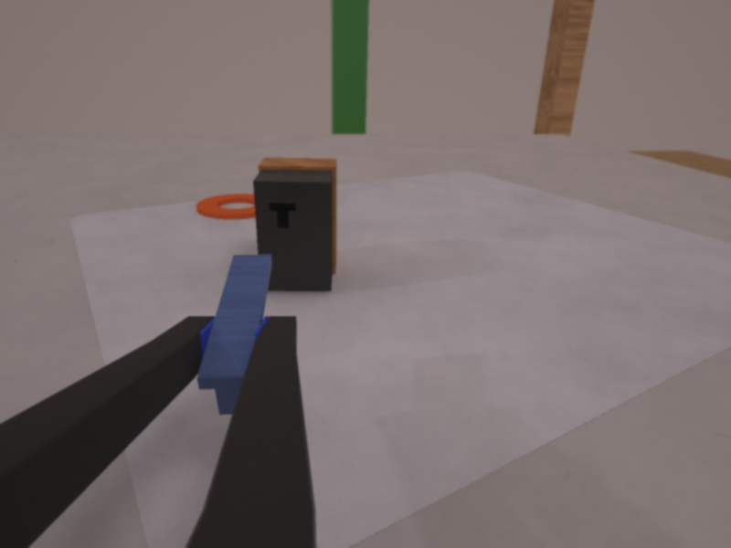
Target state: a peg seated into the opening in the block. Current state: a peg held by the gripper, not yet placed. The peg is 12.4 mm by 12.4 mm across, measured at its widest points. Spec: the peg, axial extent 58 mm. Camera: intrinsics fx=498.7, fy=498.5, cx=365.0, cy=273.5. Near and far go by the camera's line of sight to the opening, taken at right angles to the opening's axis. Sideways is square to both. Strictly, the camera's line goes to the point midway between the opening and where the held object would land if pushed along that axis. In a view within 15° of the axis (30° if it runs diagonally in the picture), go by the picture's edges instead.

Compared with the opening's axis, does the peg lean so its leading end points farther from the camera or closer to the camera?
closer

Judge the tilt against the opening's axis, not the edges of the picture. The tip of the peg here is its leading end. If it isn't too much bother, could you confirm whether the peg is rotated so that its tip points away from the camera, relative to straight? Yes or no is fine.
No

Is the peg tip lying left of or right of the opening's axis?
left

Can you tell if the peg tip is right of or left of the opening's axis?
left

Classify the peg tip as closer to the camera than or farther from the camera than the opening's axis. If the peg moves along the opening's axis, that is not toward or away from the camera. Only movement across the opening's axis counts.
closer

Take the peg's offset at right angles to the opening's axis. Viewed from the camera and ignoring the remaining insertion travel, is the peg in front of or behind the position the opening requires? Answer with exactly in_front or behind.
in_front

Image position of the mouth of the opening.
(282, 216)

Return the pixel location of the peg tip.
(254, 270)

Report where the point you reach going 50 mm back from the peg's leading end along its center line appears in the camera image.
(232, 372)

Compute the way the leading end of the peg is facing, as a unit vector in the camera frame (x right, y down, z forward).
[-0.08, -0.53, 0.85]

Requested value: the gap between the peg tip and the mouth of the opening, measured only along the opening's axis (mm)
78 mm

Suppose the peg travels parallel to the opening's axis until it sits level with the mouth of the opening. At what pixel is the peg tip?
(281, 207)

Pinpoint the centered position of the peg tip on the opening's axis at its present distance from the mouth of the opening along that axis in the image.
(255, 282)

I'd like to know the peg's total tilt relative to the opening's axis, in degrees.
9 deg
